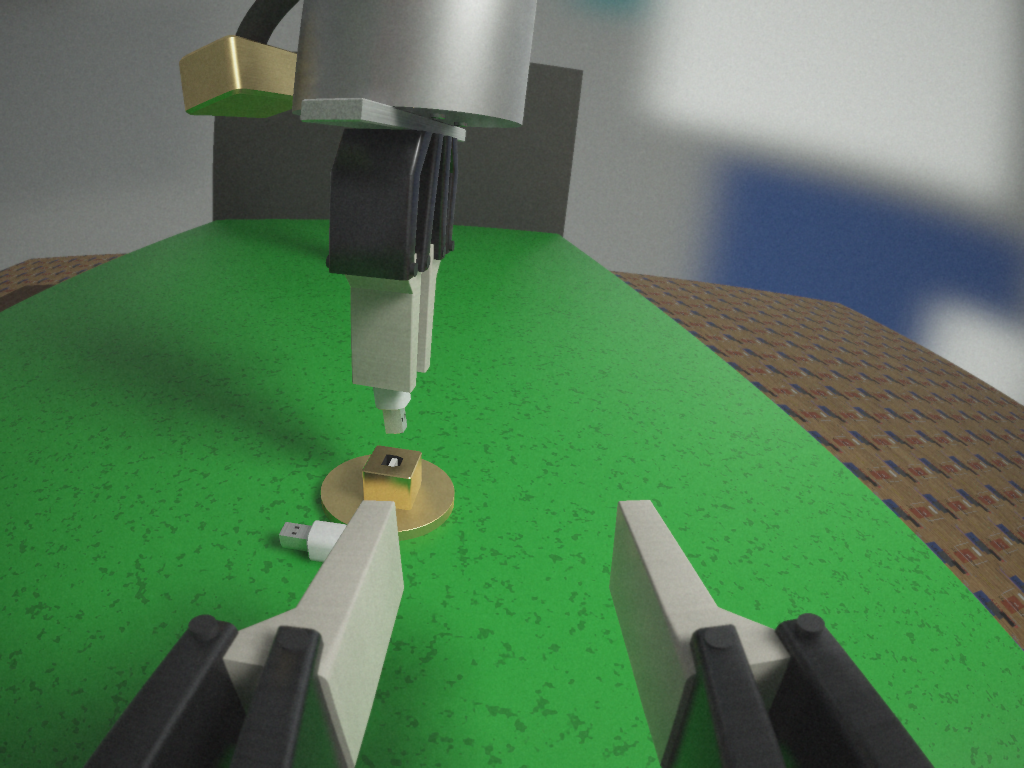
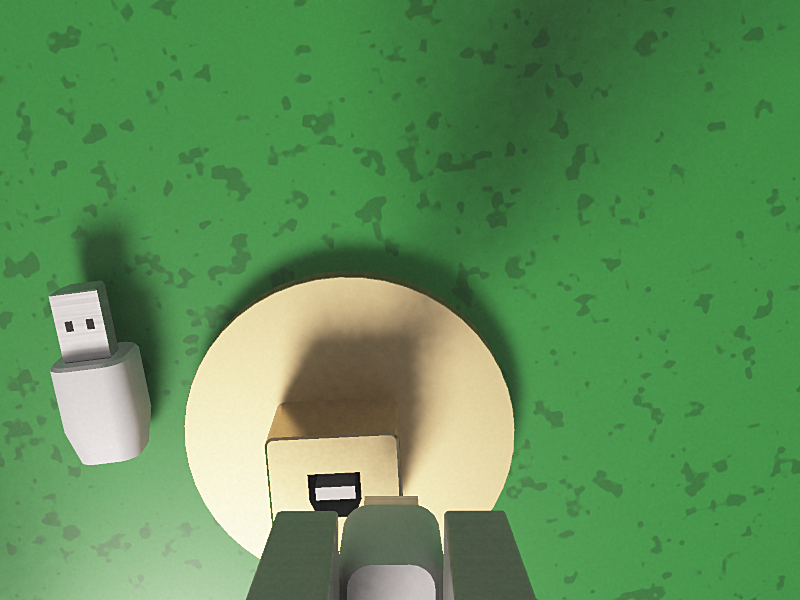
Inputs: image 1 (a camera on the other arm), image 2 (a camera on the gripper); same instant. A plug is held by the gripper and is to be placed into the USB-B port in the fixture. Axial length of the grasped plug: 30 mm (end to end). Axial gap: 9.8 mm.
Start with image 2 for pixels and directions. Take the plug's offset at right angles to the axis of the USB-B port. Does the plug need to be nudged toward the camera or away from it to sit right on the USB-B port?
Away from it

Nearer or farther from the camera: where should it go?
farther

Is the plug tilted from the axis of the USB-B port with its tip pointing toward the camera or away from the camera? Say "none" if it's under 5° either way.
away

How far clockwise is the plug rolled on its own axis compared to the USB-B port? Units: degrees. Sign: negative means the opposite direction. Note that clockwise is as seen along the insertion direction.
3

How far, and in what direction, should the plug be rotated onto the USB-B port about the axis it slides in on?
3 degrees counterclockwise

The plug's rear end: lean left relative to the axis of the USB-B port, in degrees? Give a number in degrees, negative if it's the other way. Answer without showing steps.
1

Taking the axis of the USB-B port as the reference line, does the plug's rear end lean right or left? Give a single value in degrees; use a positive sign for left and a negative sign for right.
1
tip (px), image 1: (397, 429)
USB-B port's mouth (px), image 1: (392, 460)
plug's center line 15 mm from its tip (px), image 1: (392, 396)
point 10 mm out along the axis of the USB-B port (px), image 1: (392, 439)
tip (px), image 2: (391, 518)
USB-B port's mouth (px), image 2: (335, 495)
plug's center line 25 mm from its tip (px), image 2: (391, 589)
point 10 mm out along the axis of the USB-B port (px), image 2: (331, 525)
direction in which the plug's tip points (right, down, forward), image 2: [-0.01, -0.11, 0.99]
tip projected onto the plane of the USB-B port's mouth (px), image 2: (391, 489)
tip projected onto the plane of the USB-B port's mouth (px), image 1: (397, 449)
